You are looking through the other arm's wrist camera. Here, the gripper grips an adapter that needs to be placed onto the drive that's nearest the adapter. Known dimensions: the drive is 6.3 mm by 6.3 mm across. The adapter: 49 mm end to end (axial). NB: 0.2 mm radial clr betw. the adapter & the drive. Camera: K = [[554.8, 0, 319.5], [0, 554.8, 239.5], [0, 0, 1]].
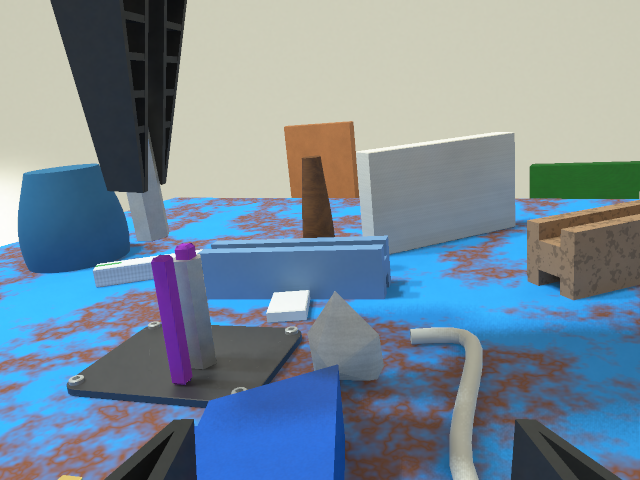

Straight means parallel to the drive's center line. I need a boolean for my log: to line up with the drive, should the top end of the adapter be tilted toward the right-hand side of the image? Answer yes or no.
yes
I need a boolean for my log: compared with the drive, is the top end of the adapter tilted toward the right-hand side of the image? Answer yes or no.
no
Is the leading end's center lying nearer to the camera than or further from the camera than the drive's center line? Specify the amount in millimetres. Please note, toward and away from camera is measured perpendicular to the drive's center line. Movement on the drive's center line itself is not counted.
1.4 mm further
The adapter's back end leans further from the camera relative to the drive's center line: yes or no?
no
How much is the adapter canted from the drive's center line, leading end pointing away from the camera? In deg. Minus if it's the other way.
4
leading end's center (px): [153, 236]
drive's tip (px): [161, 256]
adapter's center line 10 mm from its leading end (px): [148, 212]
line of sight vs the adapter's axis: 75°
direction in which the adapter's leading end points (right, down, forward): [0.11, 0.94, 0.31]
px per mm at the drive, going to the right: 2.7
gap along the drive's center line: 7.8 mm
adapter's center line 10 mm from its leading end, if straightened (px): [149, 211]
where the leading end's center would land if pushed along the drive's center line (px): [157, 256]
